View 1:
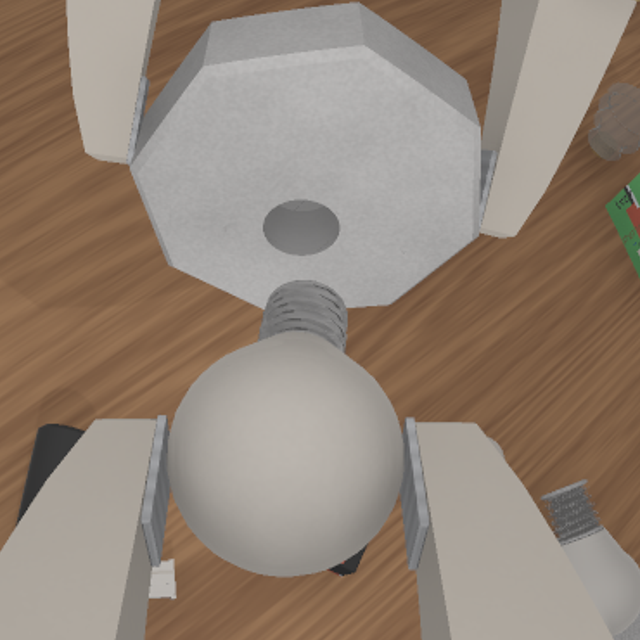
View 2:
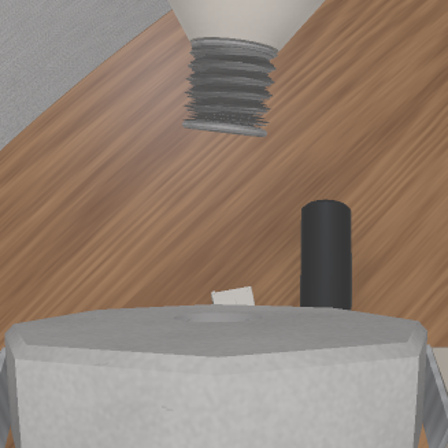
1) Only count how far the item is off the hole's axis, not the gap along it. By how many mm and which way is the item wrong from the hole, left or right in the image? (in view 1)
0.9 mm right
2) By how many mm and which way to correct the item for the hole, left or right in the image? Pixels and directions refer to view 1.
0.9 mm left
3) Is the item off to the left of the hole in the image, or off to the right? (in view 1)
It's off to the right.
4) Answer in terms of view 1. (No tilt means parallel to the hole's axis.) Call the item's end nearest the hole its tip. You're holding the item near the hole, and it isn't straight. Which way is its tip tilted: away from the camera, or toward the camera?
away
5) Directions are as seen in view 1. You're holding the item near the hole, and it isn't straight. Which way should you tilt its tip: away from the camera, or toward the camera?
toward
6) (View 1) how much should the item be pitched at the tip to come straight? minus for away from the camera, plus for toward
+11.8°
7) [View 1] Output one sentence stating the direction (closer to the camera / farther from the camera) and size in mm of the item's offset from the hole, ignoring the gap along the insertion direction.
The item is 8.0 mm closer to the camera.
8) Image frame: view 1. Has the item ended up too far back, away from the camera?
No
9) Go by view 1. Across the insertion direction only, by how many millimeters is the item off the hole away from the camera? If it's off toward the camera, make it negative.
-8.0 mm
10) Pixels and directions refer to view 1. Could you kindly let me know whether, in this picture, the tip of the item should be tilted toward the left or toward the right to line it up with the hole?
The tip should be tilted toward the left.
